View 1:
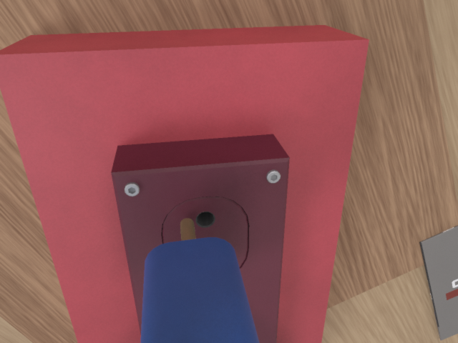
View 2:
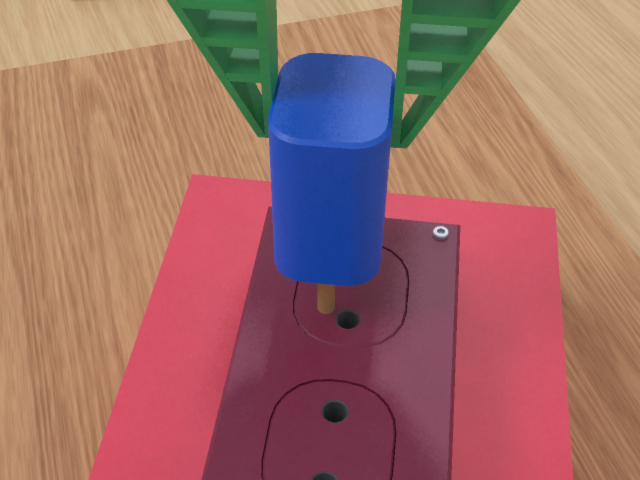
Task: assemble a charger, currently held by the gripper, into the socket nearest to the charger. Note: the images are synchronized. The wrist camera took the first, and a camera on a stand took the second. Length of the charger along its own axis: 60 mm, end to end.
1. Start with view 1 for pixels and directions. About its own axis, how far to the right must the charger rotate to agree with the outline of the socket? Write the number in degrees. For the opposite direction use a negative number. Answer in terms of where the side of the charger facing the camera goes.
1
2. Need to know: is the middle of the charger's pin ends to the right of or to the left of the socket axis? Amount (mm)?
5.9 mm left
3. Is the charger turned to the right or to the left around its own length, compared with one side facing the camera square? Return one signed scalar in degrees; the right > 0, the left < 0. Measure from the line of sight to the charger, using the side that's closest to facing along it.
0
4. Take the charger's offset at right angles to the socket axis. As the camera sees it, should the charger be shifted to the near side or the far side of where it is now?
the far side
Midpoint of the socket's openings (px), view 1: (206, 242)
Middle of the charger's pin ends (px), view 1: (189, 246)
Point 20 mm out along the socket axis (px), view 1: (213, 285)
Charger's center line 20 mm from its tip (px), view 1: (194, 290)
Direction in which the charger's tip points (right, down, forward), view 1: [-0.16, -0.47, 0.87]
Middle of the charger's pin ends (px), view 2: (329, 280)
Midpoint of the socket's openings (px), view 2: (351, 291)
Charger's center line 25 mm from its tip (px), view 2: (331, 212)
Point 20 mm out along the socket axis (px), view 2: (354, 238)
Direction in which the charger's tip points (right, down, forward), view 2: [-0.01, 0.69, 0.72]
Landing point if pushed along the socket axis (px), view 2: (329, 285)
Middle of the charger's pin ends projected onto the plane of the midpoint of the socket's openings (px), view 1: (188, 242)
